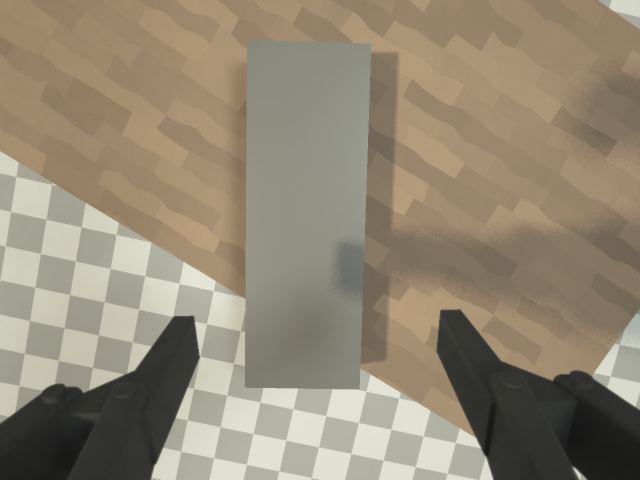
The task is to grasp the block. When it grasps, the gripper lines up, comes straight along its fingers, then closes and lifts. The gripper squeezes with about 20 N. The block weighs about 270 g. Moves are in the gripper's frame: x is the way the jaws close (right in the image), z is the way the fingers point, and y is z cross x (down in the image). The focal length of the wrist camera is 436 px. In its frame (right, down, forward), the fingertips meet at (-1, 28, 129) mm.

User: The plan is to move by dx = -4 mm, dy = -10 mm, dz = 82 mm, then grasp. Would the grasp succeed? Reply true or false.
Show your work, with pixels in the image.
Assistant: Open fingertips: (228, 218) and (382, 215)
Their height above the table: 41 mm
Way in: clear.
Between the pads: nothing. They close 8 mm short of it.
Answer: false

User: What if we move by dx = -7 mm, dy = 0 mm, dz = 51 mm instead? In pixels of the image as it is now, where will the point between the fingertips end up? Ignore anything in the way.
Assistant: (298, 264)

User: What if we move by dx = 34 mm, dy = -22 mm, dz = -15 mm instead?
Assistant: (454, 288)

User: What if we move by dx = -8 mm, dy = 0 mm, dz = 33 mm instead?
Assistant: (293, 284)

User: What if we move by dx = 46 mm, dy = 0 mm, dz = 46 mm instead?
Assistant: (434, 266)

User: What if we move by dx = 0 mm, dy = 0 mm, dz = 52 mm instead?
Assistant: (316, 263)

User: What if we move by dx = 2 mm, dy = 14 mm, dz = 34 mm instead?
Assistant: (323, 316)

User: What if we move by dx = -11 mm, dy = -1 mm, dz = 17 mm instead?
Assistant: (283, 303)

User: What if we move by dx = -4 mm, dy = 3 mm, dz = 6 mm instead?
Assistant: (306, 331)
